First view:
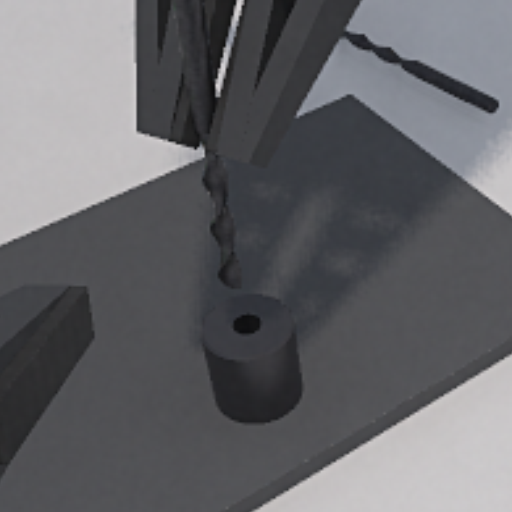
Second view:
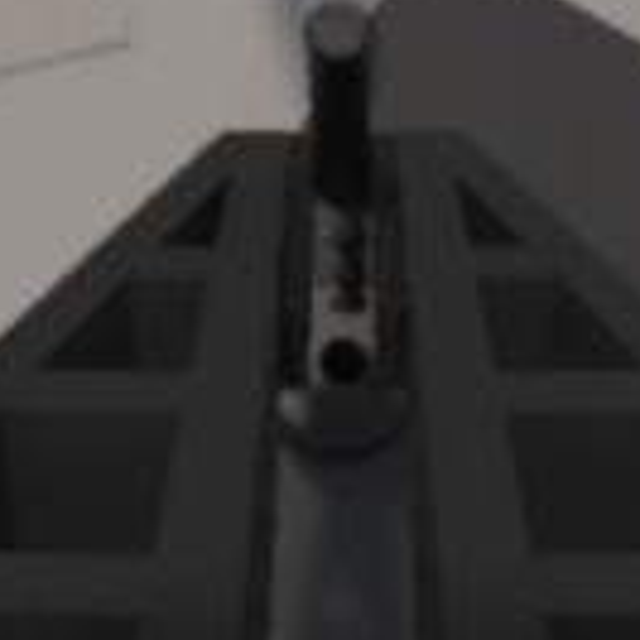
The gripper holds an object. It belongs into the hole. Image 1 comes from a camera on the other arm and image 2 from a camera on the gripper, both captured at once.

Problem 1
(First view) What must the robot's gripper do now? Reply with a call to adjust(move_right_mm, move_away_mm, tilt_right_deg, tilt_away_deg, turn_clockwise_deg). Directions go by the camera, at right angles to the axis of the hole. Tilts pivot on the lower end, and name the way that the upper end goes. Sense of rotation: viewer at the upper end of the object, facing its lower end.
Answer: adjust(1.2, 1.9, -1, 3, 0)
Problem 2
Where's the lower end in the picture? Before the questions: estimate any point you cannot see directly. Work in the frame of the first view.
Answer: (231, 283)
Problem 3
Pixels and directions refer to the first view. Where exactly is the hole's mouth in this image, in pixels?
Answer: (247, 324)
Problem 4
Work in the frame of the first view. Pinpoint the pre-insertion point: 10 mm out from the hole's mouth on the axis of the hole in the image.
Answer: (238, 274)
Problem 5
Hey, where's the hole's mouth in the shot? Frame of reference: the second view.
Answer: (343, 361)
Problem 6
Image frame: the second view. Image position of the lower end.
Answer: (346, 305)
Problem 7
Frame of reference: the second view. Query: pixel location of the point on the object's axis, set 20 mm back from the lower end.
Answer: (344, 222)
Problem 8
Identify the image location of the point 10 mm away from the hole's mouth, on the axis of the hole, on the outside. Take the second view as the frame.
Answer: (348, 334)
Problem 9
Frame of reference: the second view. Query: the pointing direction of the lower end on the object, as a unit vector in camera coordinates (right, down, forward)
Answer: [0.01, 0.33, 0.94]
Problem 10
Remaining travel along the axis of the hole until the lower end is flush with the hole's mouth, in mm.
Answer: 10.2 mm
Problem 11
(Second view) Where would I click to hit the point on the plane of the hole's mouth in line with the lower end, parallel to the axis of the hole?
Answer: (341, 334)
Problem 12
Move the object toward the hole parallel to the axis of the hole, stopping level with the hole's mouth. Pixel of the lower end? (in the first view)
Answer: (240, 334)
